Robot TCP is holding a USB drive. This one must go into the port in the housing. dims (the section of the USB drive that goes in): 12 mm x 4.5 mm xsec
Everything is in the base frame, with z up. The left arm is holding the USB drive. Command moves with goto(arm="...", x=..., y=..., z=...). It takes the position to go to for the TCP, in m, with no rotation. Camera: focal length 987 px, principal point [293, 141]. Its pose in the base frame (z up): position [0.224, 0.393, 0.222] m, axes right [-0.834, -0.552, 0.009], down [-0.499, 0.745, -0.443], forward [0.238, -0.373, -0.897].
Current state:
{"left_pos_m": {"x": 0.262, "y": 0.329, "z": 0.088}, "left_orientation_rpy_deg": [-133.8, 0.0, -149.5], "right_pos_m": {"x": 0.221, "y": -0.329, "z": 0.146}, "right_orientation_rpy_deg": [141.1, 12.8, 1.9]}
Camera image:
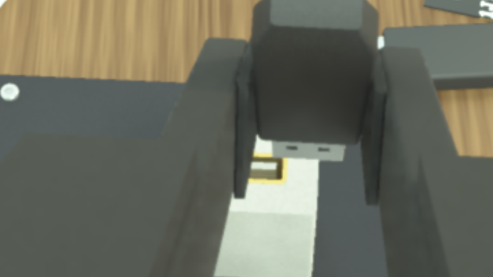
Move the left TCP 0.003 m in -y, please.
goto(arm="left", x=0.262, y=0.326, z=0.088)
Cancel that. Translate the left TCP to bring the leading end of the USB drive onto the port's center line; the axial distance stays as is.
goto(arm="left", x=0.275, y=0.328, z=0.088)
